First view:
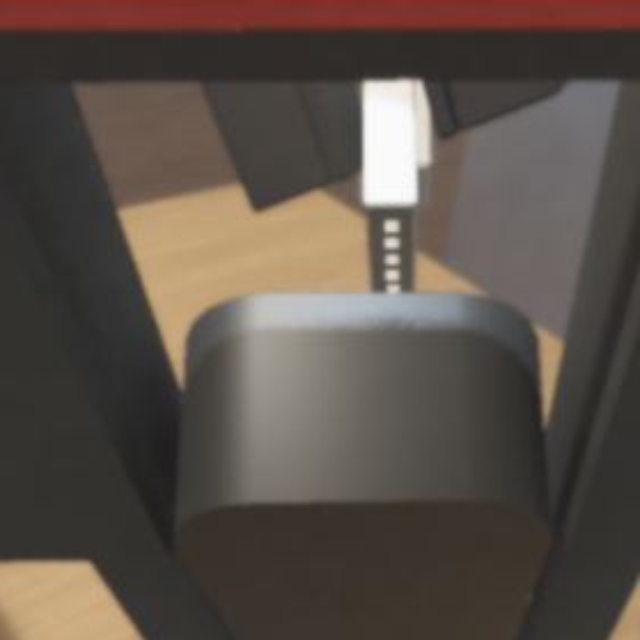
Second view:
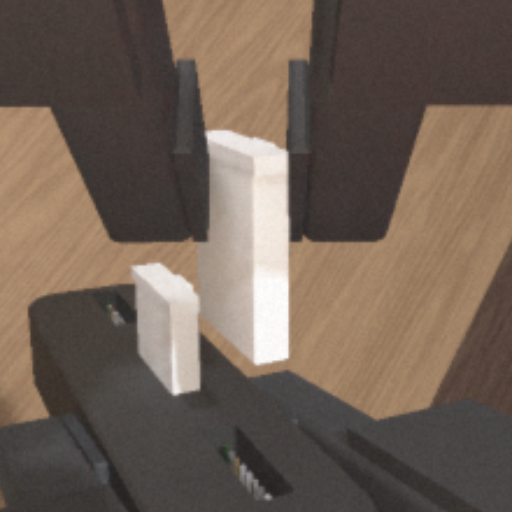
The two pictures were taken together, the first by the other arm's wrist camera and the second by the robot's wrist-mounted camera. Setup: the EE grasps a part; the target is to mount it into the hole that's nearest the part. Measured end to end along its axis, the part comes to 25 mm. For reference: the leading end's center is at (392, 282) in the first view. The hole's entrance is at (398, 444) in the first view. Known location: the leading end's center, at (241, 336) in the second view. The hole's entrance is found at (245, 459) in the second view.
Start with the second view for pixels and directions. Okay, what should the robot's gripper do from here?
It's lined up and straight, so push it straight in.

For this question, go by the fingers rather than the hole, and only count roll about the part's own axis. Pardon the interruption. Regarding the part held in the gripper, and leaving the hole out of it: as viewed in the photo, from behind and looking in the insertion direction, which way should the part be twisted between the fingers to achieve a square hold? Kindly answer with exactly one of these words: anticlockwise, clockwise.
clockwise

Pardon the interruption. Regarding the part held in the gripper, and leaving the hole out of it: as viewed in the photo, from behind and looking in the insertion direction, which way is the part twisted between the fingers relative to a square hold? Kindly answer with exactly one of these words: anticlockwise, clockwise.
anticlockwise

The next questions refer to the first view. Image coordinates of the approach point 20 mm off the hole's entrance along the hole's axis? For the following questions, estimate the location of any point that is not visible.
(395, 259)

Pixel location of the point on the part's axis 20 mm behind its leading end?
(391, 117)

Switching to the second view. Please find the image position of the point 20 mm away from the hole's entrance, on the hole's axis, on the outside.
(243, 316)

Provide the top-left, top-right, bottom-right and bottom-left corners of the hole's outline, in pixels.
(200, 431), (234, 423), (296, 491), (257, 502)

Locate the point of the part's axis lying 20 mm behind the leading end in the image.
(239, 180)

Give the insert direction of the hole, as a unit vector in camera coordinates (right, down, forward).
[0.00, 0.96, 0.26]

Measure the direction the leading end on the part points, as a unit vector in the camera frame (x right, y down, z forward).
[0.00, 0.97, 0.26]

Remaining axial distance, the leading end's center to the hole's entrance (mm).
17.4 mm

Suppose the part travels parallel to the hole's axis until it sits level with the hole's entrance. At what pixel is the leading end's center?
(242, 459)

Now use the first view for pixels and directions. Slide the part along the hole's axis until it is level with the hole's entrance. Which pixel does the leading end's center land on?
(395, 444)
